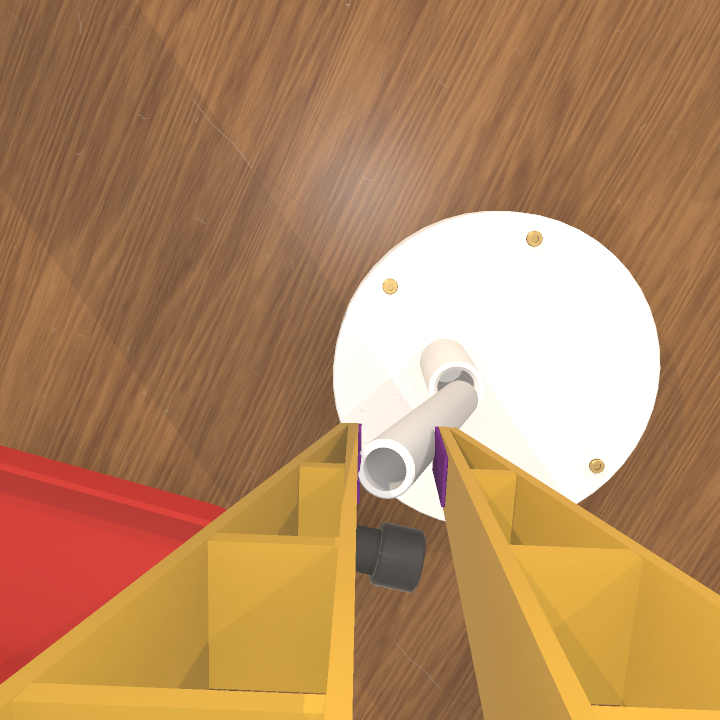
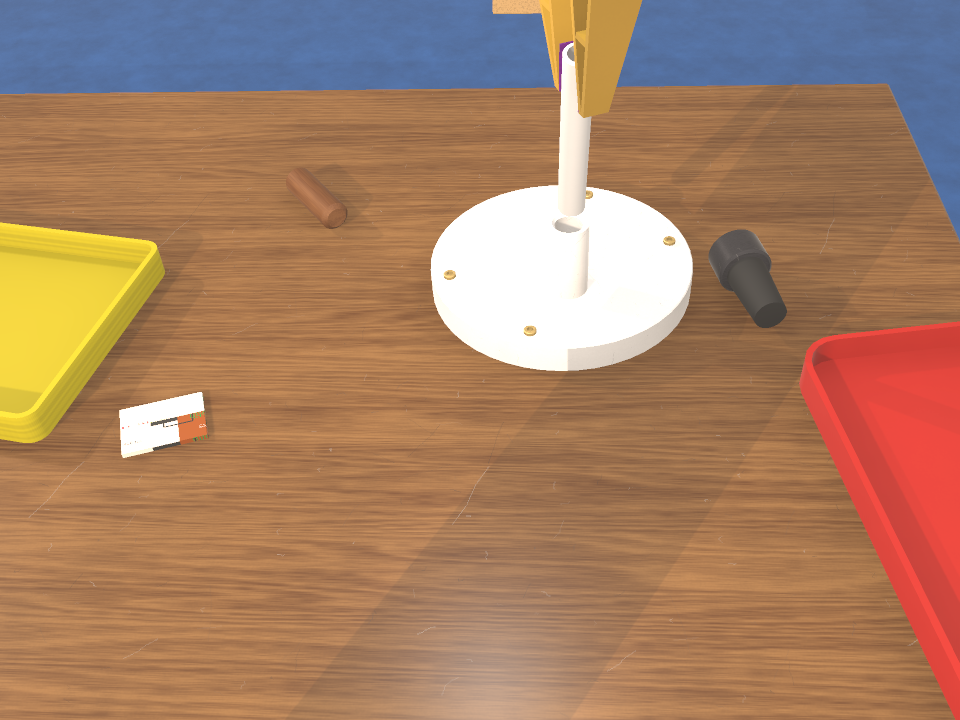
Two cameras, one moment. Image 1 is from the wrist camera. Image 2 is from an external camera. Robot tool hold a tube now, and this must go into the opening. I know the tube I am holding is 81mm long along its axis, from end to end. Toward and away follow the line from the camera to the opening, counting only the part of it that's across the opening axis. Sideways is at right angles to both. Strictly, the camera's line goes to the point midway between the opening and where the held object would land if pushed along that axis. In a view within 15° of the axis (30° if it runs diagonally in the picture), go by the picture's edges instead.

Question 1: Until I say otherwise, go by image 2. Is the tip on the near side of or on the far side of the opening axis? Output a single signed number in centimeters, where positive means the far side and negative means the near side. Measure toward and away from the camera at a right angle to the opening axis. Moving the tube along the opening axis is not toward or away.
0.0
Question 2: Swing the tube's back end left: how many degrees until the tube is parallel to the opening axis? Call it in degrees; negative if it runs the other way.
1
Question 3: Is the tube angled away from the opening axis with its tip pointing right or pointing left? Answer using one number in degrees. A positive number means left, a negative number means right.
1
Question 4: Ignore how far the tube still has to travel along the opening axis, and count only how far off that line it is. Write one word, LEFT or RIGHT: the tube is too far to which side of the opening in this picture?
RIGHT
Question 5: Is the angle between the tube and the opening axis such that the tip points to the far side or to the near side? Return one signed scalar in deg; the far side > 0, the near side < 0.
18
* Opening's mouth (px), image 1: [456, 388]
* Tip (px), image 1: [459, 399]
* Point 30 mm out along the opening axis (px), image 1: [471, 420]
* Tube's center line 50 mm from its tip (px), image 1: [422, 434]
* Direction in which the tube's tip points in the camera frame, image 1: [0.30, -0.09, 0.95]
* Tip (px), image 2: [571, 205]
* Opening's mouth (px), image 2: [568, 222]
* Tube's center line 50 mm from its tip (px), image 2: [575, 118]
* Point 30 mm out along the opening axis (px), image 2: [569, 157]
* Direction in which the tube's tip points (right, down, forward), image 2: [0.04, 0.47, 0.88]
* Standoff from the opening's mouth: 0.8 cm
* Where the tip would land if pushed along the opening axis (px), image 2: [571, 222]
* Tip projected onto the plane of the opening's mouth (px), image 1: [455, 391]
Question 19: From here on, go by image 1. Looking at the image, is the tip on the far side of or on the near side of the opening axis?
Far side
